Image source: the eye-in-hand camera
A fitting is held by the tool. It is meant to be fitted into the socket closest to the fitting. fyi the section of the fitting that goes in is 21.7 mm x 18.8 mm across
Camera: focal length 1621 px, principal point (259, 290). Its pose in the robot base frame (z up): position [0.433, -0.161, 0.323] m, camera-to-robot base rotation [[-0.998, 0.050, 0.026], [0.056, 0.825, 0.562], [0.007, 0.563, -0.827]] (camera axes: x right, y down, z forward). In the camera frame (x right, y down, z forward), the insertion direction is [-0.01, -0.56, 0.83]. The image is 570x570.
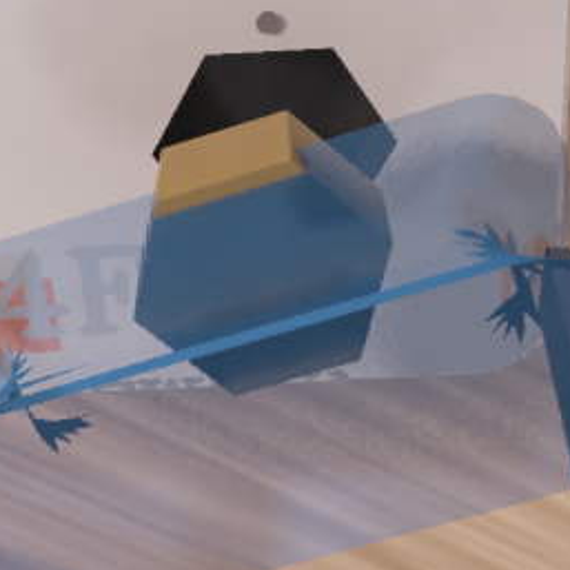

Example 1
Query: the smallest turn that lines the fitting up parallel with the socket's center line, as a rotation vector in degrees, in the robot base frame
[-6, 1, 0]

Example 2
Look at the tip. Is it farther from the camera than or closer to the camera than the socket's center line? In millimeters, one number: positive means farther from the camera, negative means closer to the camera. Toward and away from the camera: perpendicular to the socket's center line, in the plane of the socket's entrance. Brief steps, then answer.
Tip at (259, 221), socket at (274, 148)
Gap along the axis ≈ 10.4 mm
Pushed straight in, it lands at (258, 160)
Its miss has a component of 12.0 px farther from the camera
Scale that way ≈ 9.66 px/mm
Offset = 12.0 / 9.66 = 1.2 mm
Answer: 1.2

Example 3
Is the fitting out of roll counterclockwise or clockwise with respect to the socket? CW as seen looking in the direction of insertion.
counterclockwise

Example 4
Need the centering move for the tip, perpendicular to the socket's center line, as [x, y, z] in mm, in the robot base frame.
[-1.5, -1.2, 0.0]

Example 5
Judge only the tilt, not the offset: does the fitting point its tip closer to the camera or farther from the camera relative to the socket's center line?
farther

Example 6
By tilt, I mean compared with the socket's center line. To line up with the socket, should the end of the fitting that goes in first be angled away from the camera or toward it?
toward

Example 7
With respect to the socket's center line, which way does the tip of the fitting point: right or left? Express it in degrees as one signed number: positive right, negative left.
-1

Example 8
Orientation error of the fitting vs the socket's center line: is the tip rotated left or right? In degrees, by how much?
left, 1 degree

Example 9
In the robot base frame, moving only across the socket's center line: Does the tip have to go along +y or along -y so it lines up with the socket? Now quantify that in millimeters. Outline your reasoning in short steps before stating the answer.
Move right ≈ 1.5 mm, along [-1.00, 0.04, 0.00]
Move farther from the camera ≈ -1.2 mm, along [0.04, 1.00, 0.00]
y: 1.5 × 0.04 + -1.2 × 1.0 = -1.1 mm
Answer: -y, 1.1 mm

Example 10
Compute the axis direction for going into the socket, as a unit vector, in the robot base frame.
[0.00, 0.00, -1.00]

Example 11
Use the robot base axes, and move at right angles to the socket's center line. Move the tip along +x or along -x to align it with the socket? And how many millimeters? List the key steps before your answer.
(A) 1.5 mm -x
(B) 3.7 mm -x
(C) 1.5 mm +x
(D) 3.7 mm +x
Move right ≈ 1.5 mm, along [-1.00, 0.04, 0.00]
Move farther from the camera ≈ -1.2 mm, along [0.04, 1.00, 0.00]
x: 1.5 × -1.0 + -1.2 × 0.04 = -1.5 mm
Answer: A

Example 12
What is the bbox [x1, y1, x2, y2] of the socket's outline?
[157, 48, 390, 240]

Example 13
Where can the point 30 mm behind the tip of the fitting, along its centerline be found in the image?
(266, 410)

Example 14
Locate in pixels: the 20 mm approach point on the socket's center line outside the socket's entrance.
(278, 270)

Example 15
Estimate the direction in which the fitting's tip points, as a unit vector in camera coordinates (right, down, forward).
[-0.02, -0.47, 0.88]

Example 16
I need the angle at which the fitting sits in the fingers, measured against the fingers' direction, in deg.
9 degrees

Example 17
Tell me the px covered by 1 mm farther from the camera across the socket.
9.7
